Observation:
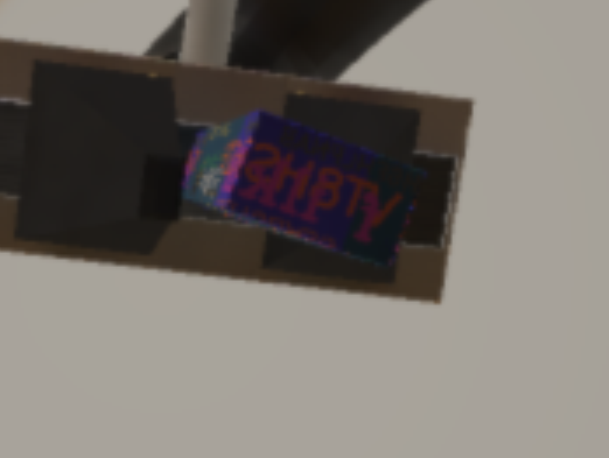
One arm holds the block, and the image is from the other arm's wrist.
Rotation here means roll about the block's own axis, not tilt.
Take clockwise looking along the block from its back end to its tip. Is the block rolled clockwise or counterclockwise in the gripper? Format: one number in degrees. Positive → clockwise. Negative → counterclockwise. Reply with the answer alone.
-13
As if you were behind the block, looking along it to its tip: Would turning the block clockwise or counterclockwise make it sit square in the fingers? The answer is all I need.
Clockwise
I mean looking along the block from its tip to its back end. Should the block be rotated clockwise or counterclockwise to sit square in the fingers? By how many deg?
13° counterclockwise
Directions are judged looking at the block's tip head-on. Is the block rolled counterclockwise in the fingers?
No
